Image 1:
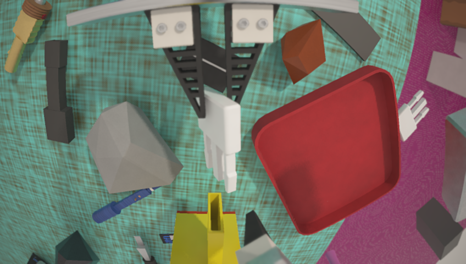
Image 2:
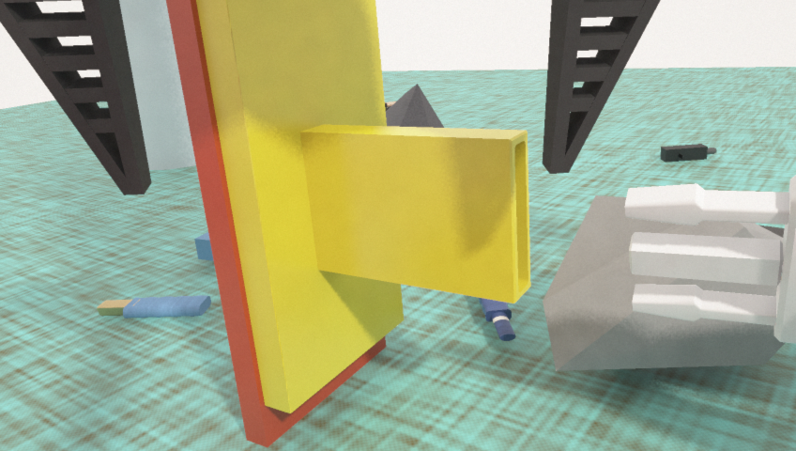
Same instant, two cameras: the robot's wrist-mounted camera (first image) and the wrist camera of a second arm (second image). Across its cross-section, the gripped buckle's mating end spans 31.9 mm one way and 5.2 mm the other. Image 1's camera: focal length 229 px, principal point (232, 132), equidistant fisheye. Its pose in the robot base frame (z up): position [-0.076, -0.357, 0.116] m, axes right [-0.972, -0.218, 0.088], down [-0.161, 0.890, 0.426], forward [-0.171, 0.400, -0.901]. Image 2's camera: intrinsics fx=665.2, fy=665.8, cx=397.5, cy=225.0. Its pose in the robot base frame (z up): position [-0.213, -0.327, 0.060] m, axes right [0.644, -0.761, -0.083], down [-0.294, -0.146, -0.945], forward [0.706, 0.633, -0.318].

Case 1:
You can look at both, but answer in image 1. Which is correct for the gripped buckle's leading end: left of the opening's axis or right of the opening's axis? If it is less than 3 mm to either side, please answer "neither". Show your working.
Tip at (220, 177), opening at (215, 210)
Gap along the axis ≈ 23.1 mm
Pushed straight in, it lands at (218, 206)
Its miss has a component of 3.4 px right
Scale that way ≈ 1.61 px/mm
Offset = 3.4 / 1.61 = 2.1 mm
Final answer: neither
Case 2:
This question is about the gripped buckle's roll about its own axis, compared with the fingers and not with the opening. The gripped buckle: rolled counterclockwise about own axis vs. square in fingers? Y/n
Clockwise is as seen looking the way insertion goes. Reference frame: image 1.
yes
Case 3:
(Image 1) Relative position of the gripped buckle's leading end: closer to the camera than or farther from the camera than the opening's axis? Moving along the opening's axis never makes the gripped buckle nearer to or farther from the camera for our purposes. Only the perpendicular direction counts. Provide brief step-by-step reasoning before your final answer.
Image 1: tip at (220, 177), opening at (215, 210)
Image 2: tip at (630, 253), opening at (521, 218)
Let g be the gap along the axis, d the offset away from image 1's camera, and s the offset to the right in image 1
s ≈ 2.1 mm
In image 1 it looks 19.2 mm out along the axis: 0.71 g + 0.7 d - 0.01 s = 19.2
In image 2 it looks 4.5 mm across the axis (down is positive): 0.96 d + 0.28 s = 4.5
Solving: g = 23.1 mm, d = 4.1 mm
Final answer: farther
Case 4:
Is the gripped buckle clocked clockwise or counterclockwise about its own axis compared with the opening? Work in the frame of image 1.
counterclockwise
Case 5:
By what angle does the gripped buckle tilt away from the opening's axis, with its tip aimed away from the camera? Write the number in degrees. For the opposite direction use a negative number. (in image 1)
1
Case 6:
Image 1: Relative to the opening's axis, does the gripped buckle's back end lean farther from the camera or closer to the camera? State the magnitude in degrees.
closer, 1 degree
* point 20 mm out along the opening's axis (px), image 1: (216, 185)
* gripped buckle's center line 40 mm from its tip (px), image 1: (216, 111)
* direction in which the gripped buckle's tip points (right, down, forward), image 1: [0.02, 0.89, 0.45]
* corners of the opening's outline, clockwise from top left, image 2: (514, 145), (525, 139), (528, 283), (518, 293)
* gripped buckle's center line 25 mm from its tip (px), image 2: (780, 263)
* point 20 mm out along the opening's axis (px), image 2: (618, 228)
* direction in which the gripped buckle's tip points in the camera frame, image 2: [-0.89, -0.05, 0.45]
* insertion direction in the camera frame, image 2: [-0.85, -0.10, 0.52]
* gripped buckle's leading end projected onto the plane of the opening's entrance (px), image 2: (518, 239)
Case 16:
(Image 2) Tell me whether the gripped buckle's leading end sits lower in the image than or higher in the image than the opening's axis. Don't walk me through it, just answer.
lower
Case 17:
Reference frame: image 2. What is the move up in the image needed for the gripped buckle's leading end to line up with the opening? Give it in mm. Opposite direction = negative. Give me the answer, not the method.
4.5
